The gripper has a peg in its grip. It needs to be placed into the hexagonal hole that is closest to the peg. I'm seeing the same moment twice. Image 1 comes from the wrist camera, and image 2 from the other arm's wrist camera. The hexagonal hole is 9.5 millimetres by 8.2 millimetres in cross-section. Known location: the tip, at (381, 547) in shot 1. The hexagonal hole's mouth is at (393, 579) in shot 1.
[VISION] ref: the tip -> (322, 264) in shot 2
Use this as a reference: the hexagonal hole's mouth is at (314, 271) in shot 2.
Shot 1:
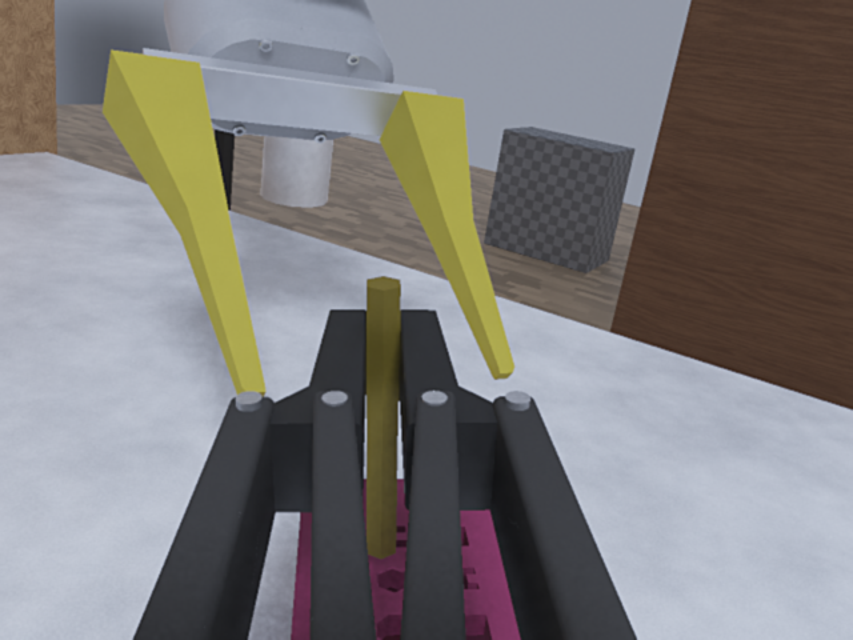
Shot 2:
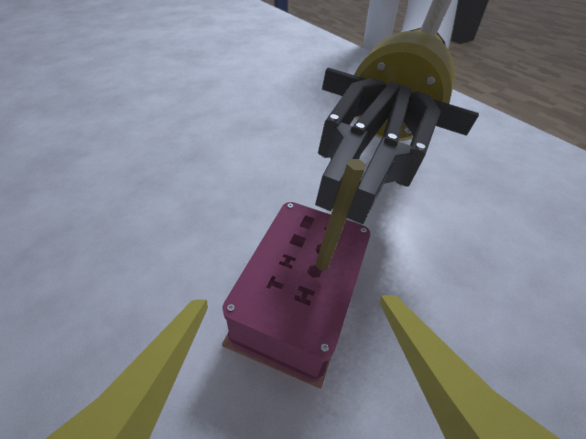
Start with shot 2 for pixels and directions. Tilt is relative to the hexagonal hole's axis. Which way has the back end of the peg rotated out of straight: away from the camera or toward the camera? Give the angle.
Away from the camera, 2°
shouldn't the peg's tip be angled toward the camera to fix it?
no
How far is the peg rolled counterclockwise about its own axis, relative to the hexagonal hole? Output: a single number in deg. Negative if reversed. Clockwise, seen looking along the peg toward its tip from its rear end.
-3
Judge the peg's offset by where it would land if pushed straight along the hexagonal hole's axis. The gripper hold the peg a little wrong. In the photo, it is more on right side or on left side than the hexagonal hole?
Right side
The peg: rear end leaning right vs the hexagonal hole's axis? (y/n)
yes
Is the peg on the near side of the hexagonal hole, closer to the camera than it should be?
Yes
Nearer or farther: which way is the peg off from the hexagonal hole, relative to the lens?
Nearer
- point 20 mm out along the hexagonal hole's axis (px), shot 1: (397, 516)
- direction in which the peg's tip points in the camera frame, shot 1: [-0.03, 0.91, 0.40]
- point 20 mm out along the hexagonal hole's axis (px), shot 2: (318, 252)
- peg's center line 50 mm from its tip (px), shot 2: (342, 205)
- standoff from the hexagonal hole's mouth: 10 mm
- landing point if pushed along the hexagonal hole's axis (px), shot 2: (320, 273)
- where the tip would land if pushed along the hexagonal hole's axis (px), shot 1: (379, 578)
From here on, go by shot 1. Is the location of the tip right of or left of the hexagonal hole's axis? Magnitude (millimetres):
left, 4 mm
